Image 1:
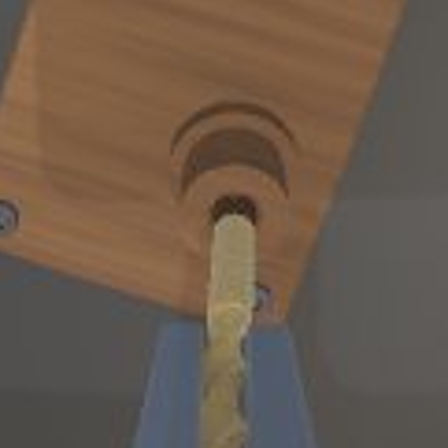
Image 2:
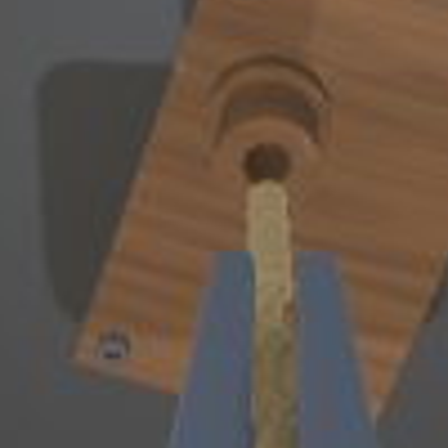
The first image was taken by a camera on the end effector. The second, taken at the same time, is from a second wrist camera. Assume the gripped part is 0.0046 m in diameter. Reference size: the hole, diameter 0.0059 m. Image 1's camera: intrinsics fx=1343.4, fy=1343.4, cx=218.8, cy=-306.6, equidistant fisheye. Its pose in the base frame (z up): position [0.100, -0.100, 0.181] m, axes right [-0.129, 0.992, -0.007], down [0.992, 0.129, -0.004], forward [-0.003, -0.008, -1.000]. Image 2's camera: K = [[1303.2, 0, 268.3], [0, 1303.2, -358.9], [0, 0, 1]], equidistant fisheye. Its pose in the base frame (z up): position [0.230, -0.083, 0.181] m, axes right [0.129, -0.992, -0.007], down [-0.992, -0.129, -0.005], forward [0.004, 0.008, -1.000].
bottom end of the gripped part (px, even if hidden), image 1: [234, 230]
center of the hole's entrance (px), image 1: [234, 216]
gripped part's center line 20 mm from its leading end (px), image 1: [230, 300]
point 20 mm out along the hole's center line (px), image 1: [235, 282]
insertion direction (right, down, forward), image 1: [0.01, 0.00, 1.00]
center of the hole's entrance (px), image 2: [267, 166]
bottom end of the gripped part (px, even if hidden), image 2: [267, 196]
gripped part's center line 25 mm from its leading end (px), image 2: [270, 289]
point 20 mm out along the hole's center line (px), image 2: [265, 232]
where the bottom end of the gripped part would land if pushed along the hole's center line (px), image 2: [267, 174]
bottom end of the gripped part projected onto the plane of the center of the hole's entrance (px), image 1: [234, 208]

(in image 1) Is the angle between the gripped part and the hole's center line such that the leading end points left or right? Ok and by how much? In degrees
1° right

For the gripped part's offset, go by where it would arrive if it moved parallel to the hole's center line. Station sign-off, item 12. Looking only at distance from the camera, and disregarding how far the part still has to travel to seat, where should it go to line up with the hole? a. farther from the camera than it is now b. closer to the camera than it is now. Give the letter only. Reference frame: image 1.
a

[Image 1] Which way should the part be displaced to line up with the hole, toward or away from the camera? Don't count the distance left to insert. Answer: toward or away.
away
